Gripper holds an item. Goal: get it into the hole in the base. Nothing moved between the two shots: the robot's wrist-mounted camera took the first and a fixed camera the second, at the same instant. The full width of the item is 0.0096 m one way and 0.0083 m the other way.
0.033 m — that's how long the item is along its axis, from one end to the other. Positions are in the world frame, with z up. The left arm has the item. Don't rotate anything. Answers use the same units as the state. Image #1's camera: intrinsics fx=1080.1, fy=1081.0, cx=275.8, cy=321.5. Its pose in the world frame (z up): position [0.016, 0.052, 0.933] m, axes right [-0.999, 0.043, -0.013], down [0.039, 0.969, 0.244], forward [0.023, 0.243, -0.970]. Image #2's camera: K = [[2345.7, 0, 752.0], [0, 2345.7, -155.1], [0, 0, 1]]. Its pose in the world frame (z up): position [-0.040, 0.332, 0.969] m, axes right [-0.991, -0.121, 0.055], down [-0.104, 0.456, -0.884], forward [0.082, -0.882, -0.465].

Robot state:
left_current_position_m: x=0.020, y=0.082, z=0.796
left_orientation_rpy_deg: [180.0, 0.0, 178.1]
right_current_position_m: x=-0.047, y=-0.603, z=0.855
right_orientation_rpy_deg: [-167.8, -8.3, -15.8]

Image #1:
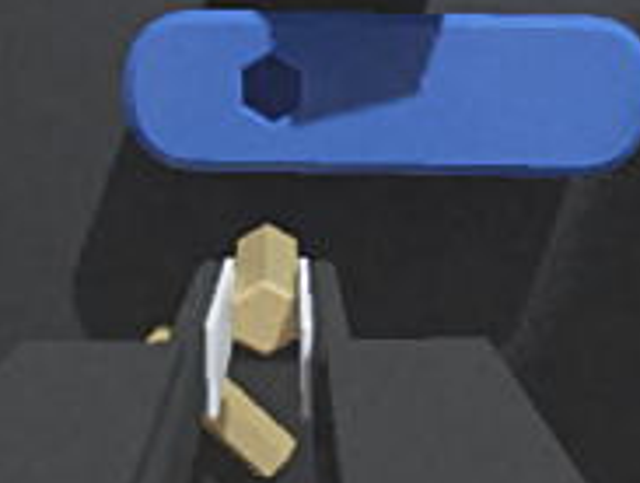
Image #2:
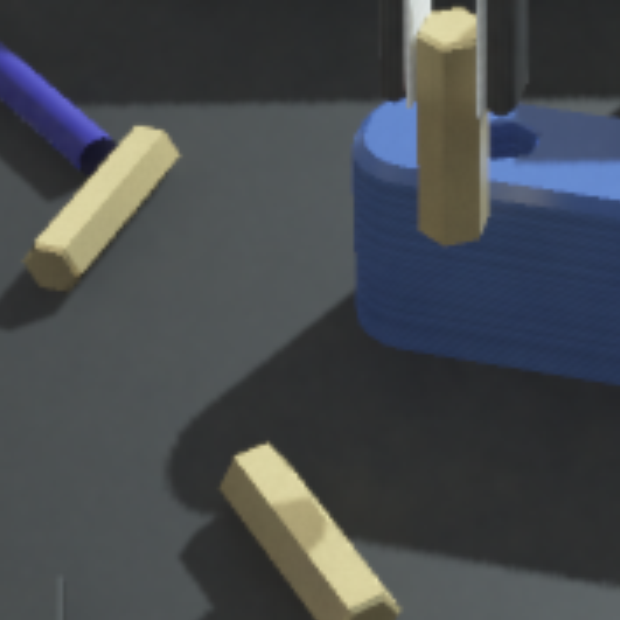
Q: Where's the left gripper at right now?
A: x=0.020, y=0.082, z=0.796
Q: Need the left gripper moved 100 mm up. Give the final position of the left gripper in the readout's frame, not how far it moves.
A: x=0.020, y=0.082, z=0.896
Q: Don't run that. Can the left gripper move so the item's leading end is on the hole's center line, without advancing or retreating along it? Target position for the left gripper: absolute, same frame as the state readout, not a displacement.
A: x=0.018, y=0.058, z=0.796
